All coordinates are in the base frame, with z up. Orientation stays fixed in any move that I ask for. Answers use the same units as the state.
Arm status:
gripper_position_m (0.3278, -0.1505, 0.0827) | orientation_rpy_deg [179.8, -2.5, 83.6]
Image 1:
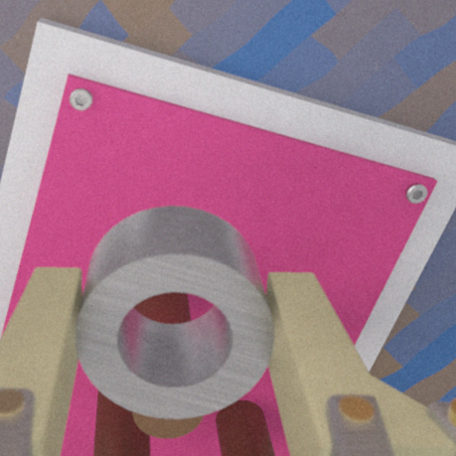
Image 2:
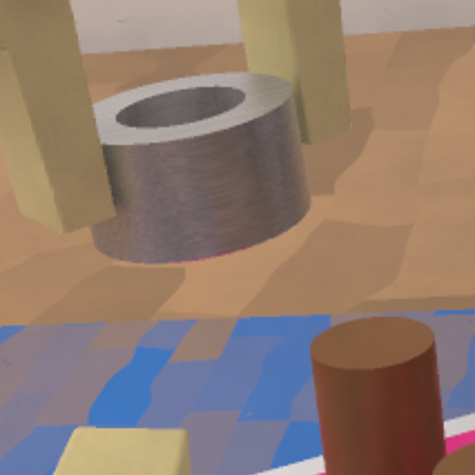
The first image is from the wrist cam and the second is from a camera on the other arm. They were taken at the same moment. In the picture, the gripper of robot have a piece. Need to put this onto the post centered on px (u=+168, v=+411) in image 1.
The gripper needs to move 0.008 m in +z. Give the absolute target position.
(0.3278, -0.1505, 0.0907)
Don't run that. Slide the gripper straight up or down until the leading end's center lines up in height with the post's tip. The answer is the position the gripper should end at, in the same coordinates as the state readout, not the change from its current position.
(0.3278, -0.1505, 0.0733)
